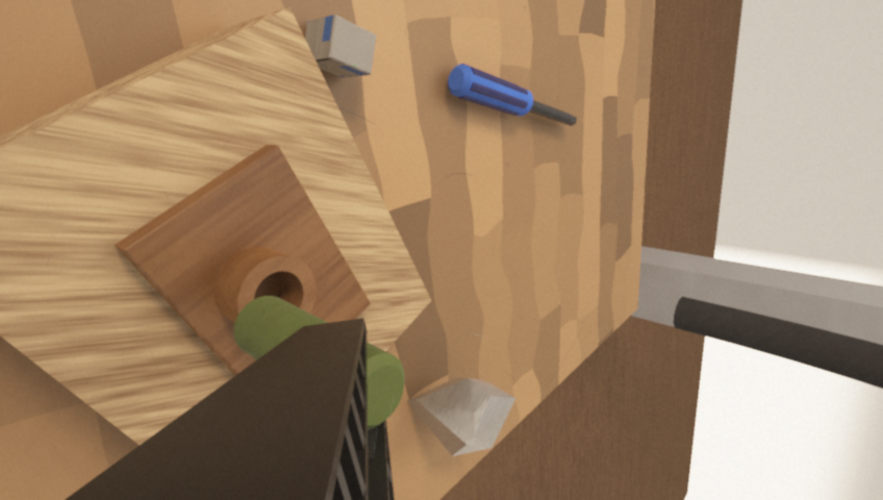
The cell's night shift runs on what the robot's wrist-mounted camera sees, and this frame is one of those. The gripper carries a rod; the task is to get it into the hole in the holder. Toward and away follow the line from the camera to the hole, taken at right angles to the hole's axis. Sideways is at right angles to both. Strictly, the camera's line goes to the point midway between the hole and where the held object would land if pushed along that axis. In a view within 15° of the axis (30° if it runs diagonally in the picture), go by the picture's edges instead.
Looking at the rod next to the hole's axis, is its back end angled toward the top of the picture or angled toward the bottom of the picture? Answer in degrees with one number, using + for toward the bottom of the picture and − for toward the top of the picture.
+1
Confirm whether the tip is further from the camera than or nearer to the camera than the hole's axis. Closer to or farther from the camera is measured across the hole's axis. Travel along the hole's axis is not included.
nearer
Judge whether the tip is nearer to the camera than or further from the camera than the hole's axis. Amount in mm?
nearer, 11 mm
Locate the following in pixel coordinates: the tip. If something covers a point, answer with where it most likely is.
[260, 323]
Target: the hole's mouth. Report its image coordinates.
[279, 297]
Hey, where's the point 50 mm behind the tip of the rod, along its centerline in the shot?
[370, 389]
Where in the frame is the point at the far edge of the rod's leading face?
[277, 331]
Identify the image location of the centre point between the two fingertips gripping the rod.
[345, 367]
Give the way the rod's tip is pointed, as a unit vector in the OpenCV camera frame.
[-0.73, -0.19, 0.66]
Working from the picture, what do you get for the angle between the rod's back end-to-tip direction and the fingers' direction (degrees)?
46 degrees
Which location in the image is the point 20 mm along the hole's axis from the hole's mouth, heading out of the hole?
[313, 312]
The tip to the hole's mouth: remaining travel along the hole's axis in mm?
16 mm
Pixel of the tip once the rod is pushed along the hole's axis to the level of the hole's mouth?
[235, 309]
